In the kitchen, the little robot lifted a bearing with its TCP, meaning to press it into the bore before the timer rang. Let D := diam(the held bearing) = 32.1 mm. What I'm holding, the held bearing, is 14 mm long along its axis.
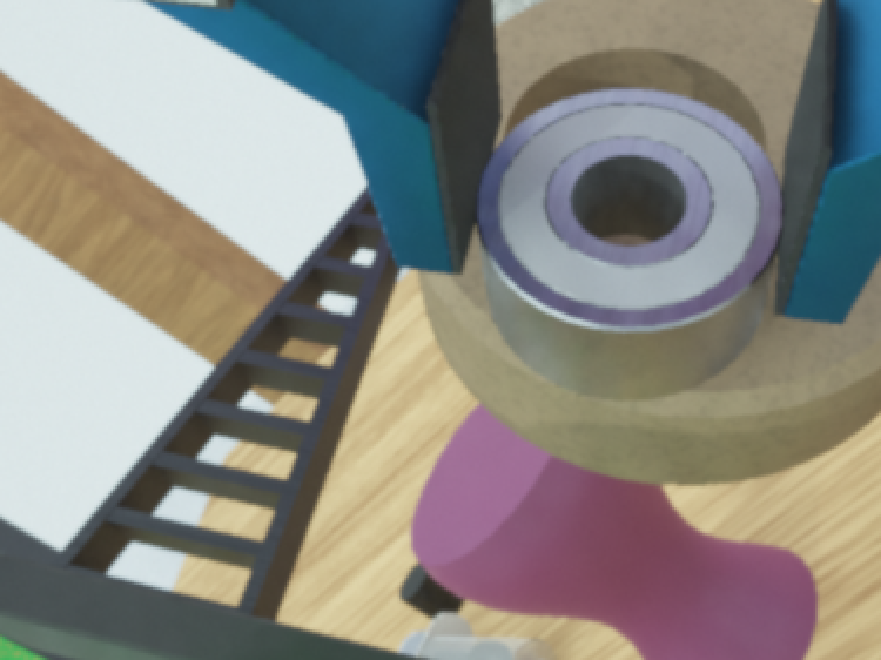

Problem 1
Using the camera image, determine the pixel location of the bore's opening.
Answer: [634, 141]
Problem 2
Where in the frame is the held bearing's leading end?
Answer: [625, 277]
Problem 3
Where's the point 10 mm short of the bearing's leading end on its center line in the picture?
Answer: [627, 224]
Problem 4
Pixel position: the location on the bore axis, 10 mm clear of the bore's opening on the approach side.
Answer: [637, 84]
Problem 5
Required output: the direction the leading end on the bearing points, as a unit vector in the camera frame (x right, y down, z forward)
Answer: [0.03, 0.55, 0.84]
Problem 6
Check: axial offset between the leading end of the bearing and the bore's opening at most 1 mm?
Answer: Yes
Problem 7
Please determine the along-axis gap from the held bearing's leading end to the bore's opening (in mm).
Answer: 0.3
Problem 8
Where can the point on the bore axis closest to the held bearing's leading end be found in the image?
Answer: [634, 139]
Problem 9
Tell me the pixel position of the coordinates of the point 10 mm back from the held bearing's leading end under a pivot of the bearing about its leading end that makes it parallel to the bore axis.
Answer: [628, 224]
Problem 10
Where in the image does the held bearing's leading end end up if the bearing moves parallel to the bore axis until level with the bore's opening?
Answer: [625, 279]
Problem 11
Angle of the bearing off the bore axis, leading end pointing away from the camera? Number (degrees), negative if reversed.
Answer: 0.0
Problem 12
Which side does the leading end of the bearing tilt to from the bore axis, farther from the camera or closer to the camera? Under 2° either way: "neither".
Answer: neither
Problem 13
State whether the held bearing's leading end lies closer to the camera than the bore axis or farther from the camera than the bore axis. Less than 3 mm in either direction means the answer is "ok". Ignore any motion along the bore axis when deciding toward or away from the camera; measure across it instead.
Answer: Closer
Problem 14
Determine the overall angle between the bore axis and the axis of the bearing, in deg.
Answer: 0.6
